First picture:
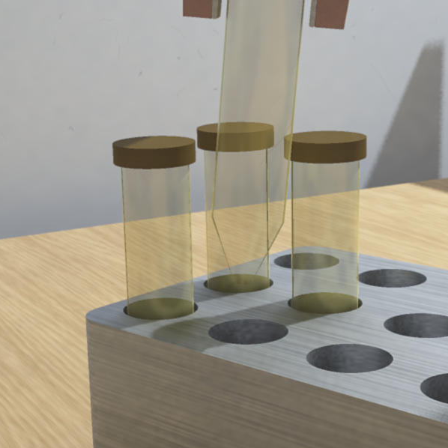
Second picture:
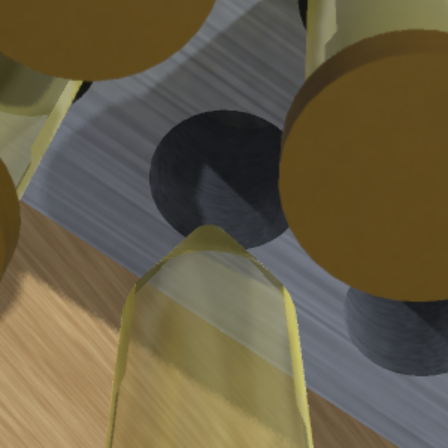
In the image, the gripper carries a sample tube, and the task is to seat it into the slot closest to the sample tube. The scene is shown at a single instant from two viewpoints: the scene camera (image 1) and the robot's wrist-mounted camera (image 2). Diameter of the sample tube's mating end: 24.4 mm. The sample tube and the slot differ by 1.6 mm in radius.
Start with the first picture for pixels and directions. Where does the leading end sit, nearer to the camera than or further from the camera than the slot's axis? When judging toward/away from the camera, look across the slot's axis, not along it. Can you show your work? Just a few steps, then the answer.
The first picture: leading end at (242, 281), slot at (248, 331)
The second picture: leading end at (209, 241), slot at (227, 182)
Let g be the gap along the axis, d the offset away from the first picture's camera, and s the offset to the right in the first picture
s ≈ -1.6 mm
In the first picture it looks 16.8 mm out along the axis: 0.95 g + 0.31 d = 16.8
In the second picture it looks 9.6 mm out along the axis: 0.49 g - 0.85 d - 0.22 s = 9.6
Solving: g = 17.9 mm, d = -0.6 mm
Final answer: nearer
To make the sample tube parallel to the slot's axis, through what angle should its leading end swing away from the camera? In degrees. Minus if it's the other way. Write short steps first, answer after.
If it were straight, the sample tube would be seen about 74° from end-on
It's seen about 74° from end-on
Its tail end leans 74 - 74 = 0°
Final answer: 0
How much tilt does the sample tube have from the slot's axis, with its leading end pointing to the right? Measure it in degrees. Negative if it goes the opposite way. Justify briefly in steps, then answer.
Leading end at (242, 281)
50 mm back along its center line: (254, 135)
If it were straight, that would be at (239, 134)
The difference has a component of 15.0 px to the right
At about 3.07 px/mm, that's 15.0 / 3.07 = 4.9 mm
Its tail end leans asin(4.9 / 50) = 6° that way, so its leading end points to the left
Final answer: -6
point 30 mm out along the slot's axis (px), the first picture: (246, 246)
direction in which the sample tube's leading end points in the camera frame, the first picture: [-0.07, 0.96, 0.28]
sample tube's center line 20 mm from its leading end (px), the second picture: (209, 317)
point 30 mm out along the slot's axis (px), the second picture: (211, 281)
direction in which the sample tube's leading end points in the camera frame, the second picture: [0.00, -0.36, 0.93]
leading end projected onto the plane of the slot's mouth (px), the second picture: (219, 185)
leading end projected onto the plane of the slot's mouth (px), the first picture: (243, 332)
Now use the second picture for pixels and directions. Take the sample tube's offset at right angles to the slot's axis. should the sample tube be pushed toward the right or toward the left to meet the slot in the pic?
toward the right
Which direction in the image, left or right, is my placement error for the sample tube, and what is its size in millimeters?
Left, 1.4 mm
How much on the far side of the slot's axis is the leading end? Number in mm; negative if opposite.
1.0
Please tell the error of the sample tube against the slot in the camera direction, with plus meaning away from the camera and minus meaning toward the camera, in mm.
+1.0 mm
